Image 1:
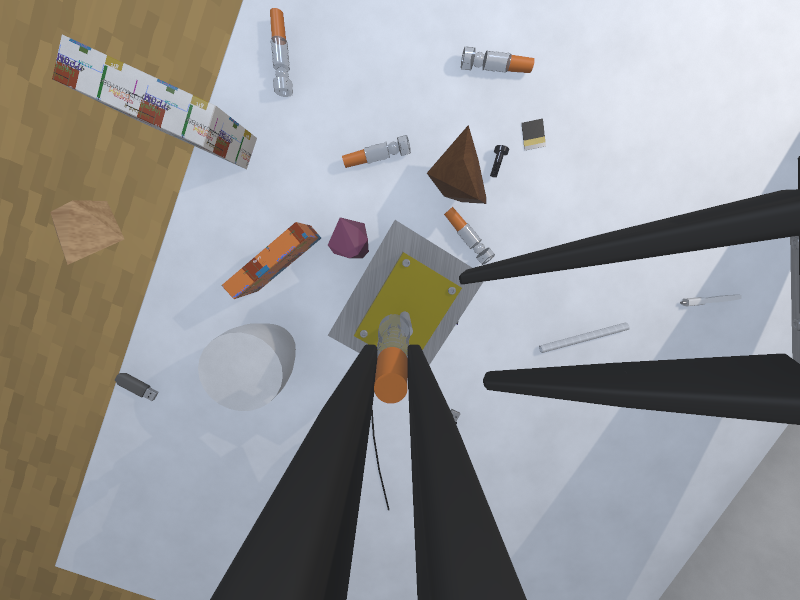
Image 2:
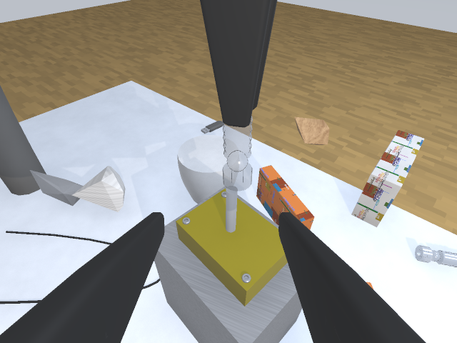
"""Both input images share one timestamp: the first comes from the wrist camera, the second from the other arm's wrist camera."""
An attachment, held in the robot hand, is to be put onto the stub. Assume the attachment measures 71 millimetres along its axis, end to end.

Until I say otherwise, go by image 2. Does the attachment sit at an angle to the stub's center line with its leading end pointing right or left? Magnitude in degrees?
Right, 2°

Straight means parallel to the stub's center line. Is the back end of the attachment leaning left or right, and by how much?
Left, 2°

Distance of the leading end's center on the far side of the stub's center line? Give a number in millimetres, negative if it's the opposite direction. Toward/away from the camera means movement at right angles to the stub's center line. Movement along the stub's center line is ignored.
7

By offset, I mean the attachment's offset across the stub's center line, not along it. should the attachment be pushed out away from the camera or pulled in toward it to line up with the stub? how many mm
pulled in toward the camera, 7 mm

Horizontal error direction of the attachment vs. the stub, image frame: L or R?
R

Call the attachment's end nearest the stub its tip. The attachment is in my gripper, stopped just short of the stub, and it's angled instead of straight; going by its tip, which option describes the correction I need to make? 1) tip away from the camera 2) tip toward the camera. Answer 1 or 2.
1
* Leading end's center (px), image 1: (394, 328)
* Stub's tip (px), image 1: (406, 331)
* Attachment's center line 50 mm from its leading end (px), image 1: (392, 364)
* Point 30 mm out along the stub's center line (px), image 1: (409, 347)
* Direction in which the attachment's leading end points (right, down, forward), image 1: [0.00, -0.22, 0.98]
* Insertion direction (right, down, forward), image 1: [-0.02, -0.18, 0.98]
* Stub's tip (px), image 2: (231, 189)
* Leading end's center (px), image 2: (237, 181)
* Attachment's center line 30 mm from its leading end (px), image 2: (237, 142)
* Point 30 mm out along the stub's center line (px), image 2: (233, 151)
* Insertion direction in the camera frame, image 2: [-0.01, 0.74, 0.67]
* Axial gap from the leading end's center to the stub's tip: 1 mm
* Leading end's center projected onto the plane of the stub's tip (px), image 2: (237, 182)
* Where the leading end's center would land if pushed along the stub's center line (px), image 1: (394, 328)

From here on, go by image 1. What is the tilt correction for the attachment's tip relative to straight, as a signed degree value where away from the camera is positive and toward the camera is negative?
+2°

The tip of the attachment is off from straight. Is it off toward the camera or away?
toward
